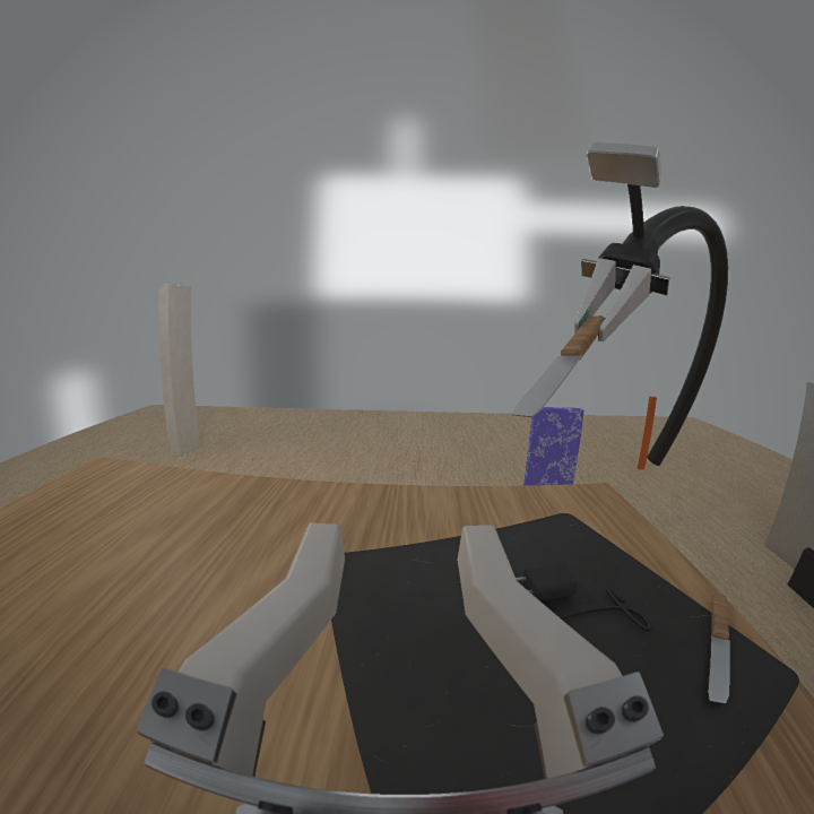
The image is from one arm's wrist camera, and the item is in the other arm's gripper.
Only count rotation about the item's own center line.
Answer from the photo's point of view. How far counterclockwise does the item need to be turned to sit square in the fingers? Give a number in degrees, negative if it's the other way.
-20
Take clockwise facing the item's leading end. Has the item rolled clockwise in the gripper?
no
